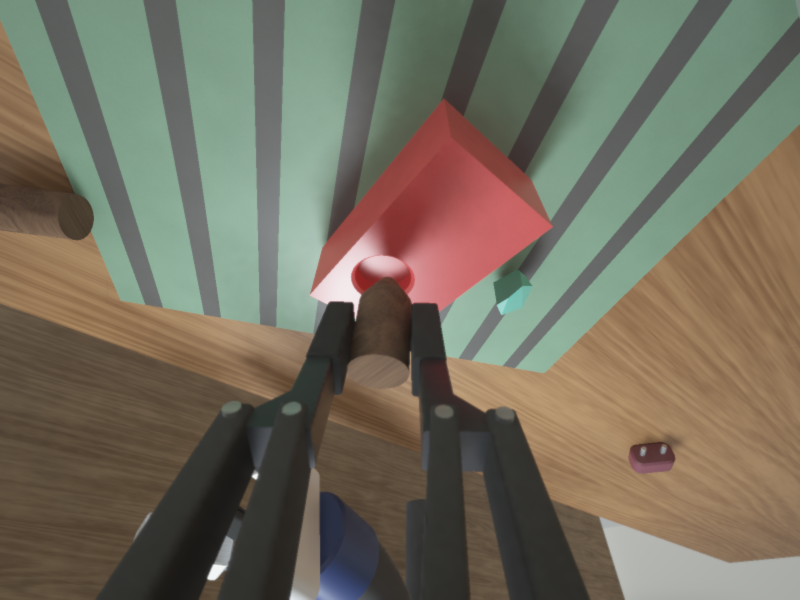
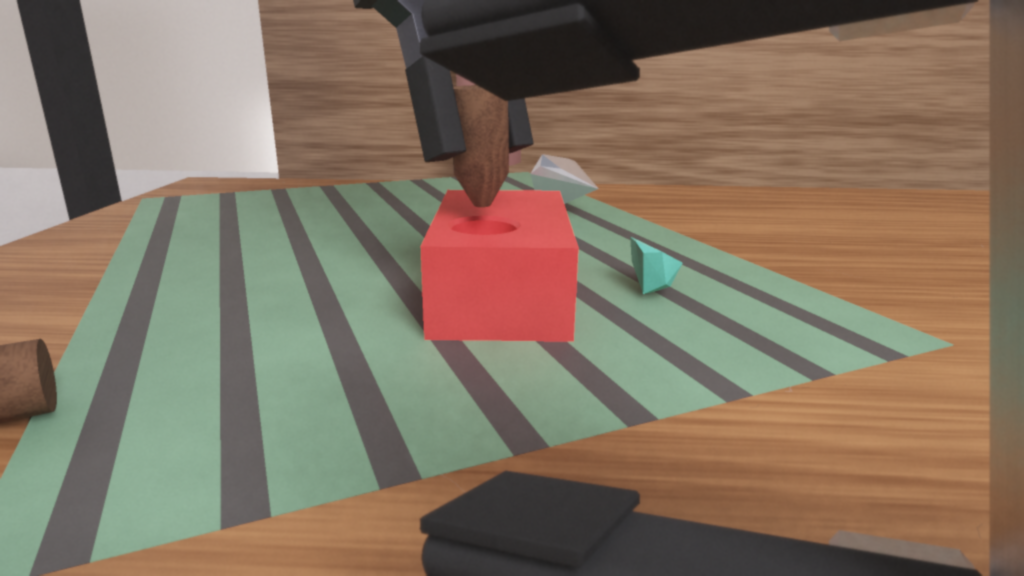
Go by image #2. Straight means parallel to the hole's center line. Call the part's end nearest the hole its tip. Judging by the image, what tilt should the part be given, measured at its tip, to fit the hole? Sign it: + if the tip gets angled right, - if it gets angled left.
-1.5°
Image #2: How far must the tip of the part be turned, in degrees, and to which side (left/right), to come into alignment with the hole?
1.5 degrees, left
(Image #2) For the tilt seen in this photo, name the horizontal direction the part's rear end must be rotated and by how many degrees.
Right, 1.5°
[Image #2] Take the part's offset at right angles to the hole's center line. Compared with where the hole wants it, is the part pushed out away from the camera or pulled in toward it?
Pushed out
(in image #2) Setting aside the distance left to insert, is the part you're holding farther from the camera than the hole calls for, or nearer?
Farther
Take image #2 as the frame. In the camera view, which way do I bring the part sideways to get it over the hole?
To the right
